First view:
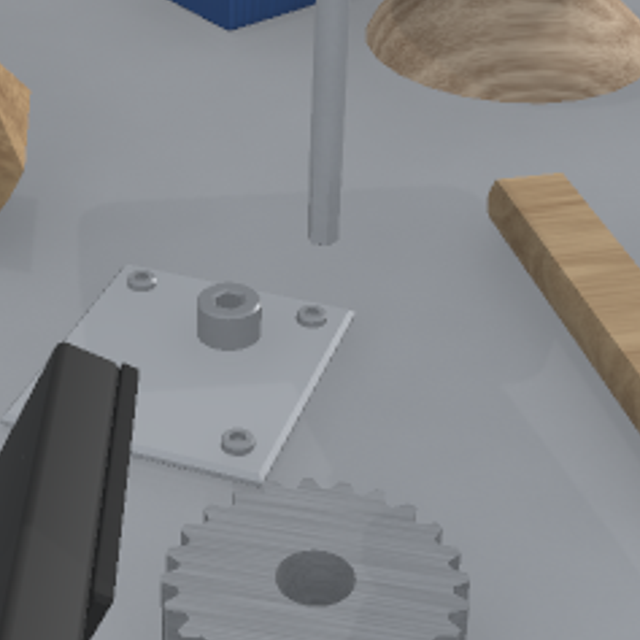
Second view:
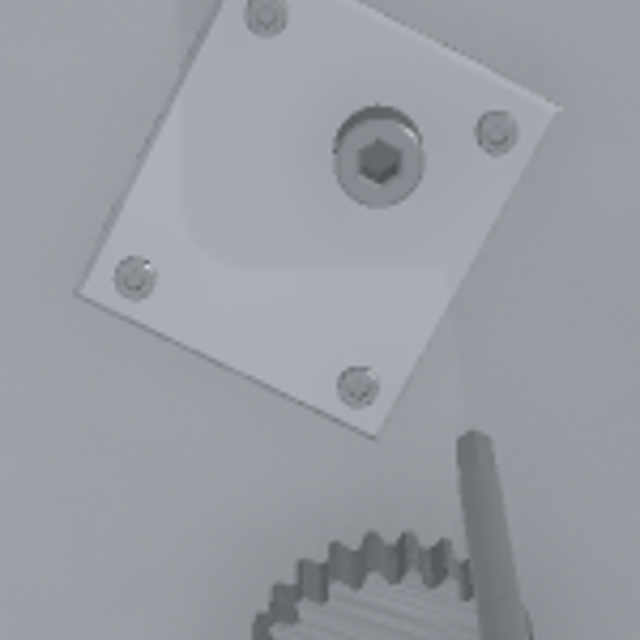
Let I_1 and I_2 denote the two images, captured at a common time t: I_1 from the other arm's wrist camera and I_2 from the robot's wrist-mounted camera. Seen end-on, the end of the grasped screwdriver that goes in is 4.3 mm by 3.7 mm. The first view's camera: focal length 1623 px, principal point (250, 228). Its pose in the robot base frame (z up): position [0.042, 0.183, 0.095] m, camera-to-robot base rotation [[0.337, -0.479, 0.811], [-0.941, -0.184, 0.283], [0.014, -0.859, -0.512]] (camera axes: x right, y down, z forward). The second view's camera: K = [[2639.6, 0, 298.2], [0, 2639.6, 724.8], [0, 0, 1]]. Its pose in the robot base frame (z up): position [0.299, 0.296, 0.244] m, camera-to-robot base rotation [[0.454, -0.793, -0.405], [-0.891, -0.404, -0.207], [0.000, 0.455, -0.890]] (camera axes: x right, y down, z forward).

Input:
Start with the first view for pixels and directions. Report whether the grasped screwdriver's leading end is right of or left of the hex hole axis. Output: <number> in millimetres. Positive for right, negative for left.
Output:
13.0
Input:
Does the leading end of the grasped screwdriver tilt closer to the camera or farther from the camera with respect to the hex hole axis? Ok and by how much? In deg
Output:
farther, 0.3 degrees
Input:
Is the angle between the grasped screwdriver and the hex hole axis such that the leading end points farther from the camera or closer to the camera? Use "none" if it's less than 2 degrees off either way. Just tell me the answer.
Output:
none
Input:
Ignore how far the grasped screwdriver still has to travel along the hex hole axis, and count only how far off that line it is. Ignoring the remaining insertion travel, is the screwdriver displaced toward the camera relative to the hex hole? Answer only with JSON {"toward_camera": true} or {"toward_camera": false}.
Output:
{"toward_camera": true}
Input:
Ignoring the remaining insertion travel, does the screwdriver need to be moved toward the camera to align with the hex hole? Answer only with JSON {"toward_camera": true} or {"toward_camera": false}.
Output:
{"toward_camera": false}
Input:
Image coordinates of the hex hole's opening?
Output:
(229, 298)
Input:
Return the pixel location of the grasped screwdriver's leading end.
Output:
(322, 239)
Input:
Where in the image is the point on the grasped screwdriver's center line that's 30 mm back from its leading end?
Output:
(331, 30)
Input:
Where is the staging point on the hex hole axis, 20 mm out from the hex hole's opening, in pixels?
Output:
(230, 183)
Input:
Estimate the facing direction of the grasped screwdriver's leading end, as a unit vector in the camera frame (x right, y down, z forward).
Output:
[-0.01, 0.86, 0.52]
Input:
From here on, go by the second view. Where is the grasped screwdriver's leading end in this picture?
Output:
(473, 447)
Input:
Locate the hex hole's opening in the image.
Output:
(379, 164)
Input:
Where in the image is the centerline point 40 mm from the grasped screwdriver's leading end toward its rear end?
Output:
(499, 607)
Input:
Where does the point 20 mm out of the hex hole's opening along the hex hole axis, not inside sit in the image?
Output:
(385, 216)
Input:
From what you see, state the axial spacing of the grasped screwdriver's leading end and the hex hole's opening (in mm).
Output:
24.2 mm
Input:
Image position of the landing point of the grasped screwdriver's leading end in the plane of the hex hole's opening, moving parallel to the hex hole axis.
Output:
(460, 369)
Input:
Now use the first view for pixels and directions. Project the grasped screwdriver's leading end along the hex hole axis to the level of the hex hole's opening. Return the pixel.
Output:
(316, 387)
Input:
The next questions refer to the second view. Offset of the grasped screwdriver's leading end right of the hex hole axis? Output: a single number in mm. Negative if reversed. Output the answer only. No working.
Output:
5.8
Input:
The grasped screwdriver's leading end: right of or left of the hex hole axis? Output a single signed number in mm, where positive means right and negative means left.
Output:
5.8
